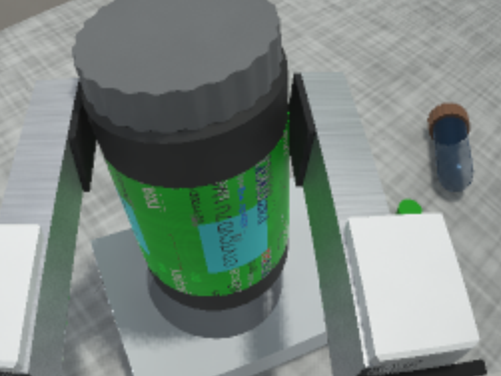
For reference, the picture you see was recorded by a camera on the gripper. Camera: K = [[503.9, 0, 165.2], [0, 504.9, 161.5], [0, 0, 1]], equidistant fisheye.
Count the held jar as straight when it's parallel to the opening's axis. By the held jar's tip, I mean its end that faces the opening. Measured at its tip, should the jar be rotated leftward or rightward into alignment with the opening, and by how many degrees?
Leftward, 9°

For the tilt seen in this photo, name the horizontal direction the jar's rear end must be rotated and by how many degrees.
Right, 9°

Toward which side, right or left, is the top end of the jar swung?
left

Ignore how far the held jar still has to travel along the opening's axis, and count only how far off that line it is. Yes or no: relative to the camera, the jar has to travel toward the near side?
Yes
